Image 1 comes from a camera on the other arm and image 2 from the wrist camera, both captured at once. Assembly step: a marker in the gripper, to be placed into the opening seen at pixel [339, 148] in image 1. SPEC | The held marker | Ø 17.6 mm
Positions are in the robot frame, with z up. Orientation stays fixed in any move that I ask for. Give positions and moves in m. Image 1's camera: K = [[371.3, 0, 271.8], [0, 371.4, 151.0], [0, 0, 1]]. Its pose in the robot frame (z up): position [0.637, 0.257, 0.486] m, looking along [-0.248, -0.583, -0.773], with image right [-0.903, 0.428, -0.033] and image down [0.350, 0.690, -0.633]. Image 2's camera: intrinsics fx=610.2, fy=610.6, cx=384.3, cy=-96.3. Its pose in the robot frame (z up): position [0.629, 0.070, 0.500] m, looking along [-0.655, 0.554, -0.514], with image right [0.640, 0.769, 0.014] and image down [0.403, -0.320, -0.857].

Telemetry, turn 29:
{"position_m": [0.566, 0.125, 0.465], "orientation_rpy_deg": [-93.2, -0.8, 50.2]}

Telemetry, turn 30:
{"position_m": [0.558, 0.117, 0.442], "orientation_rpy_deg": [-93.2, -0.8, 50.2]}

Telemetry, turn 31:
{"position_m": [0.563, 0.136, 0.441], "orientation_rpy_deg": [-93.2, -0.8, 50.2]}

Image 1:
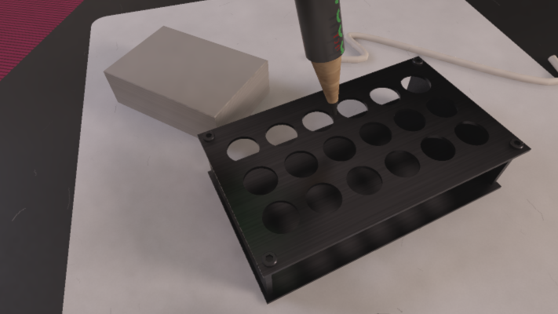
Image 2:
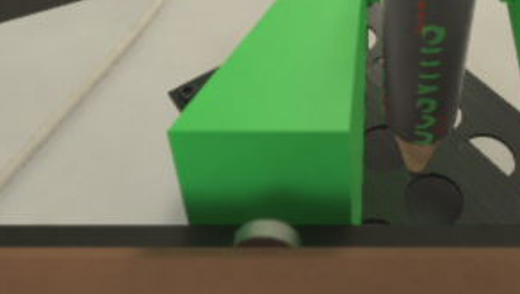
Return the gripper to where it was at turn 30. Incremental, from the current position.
[-0.005, -0.019, 0.001]
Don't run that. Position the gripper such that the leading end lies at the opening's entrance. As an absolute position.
[0.563, 0.145, 0.423]
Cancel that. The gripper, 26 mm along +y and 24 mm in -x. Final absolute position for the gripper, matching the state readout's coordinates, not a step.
[0.539, 0.162, 0.441]
